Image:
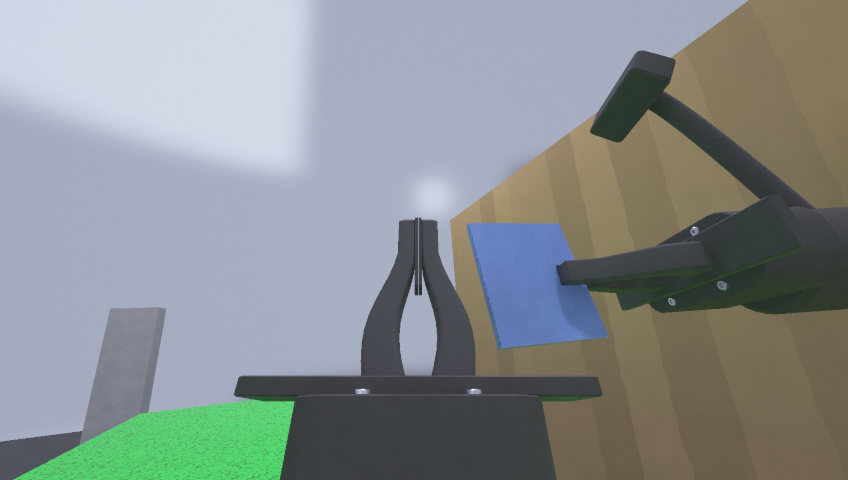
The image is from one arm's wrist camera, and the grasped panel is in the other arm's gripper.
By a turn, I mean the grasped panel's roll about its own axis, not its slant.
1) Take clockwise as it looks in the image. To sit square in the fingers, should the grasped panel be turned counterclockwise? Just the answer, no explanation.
no

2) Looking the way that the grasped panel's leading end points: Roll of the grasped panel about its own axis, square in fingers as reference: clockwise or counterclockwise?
clockwise
